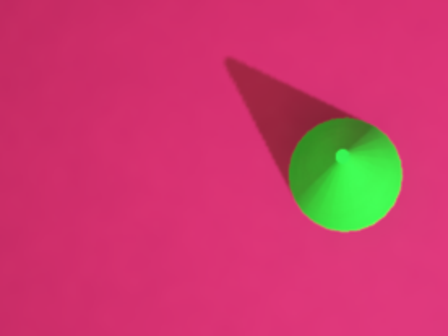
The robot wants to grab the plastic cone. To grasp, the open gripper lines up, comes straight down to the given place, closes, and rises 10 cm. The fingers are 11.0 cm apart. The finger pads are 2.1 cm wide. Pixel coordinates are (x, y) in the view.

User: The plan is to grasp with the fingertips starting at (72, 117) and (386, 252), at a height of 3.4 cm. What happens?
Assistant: A finger catches its edge, and pushes it aside.
